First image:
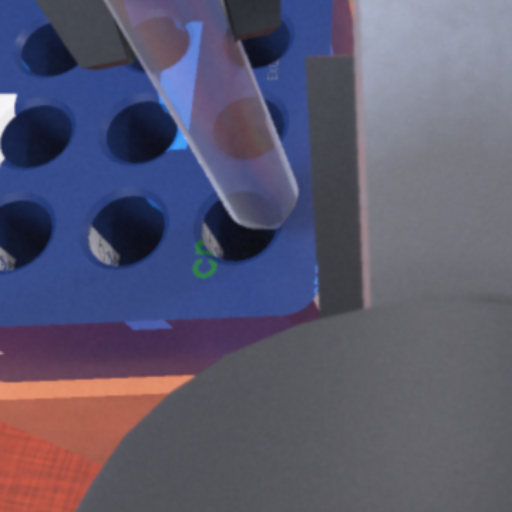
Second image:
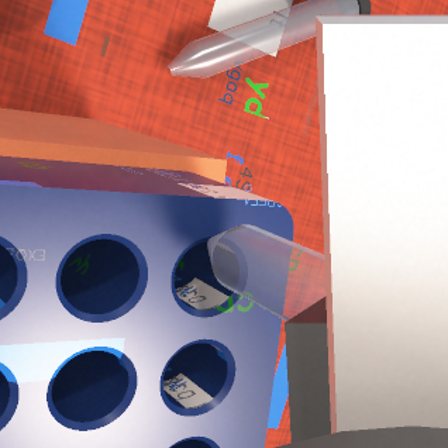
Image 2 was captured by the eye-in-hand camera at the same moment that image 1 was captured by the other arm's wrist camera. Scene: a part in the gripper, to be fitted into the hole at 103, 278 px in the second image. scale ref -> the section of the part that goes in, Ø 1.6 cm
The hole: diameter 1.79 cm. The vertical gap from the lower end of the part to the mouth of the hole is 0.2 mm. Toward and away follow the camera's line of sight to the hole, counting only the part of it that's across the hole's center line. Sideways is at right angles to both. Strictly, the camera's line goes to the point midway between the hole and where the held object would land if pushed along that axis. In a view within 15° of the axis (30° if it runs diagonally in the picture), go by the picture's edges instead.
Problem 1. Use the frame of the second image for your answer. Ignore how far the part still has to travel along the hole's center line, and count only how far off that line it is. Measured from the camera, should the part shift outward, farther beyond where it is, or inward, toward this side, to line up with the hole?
Inward

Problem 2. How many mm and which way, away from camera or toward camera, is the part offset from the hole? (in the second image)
19.5 mm away from the camera.
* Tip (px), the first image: (274, 221)
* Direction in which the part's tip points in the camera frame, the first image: [0.02, 0.49, 0.87]
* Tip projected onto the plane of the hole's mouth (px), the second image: (214, 244)

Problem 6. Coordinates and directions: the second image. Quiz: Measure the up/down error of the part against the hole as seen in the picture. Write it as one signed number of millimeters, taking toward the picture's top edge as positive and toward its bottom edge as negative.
+19.9 mm
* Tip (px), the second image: (214, 244)
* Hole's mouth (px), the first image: (247, 124)
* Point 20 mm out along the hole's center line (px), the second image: (138, 303)
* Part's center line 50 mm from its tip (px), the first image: (221, 112)
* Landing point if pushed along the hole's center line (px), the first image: (274, 221)
